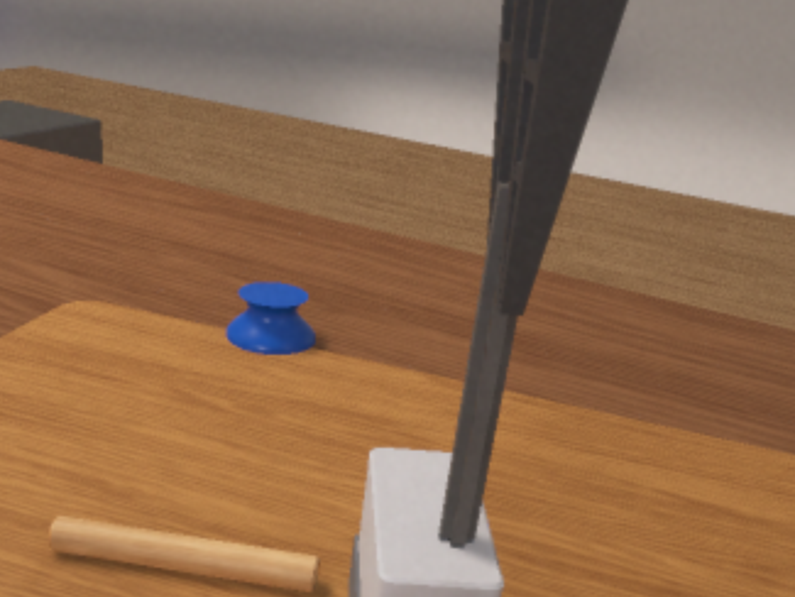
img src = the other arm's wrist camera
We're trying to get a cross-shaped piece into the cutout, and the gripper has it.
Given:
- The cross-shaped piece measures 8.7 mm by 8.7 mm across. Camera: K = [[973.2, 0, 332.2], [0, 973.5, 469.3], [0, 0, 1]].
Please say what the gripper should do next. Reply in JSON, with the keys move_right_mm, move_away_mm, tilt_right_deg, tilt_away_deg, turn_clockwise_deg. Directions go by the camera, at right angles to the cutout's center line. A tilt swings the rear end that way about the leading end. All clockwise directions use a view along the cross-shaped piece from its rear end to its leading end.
{"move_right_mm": 0.0, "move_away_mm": 0.0, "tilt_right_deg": 0, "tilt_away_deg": 0, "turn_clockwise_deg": 0}
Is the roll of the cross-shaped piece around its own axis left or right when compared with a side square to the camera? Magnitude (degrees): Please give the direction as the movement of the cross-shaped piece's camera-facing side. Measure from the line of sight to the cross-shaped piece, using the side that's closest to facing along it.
Unclear from this view: probably between 2° right and 33° right. I'd look again from closer, or from another side.
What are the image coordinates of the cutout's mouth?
[456, 538]
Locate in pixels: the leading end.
[456, 535]
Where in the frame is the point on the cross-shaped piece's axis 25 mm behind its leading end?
[472, 447]
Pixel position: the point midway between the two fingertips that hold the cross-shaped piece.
[503, 296]
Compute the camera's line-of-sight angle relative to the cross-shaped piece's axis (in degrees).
58
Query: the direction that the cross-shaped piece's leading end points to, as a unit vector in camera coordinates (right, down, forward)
[-0.09, 0.86, 0.49]
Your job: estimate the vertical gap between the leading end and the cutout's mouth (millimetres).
1.0
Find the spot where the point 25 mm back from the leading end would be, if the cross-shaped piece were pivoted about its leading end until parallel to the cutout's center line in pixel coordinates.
[472, 447]
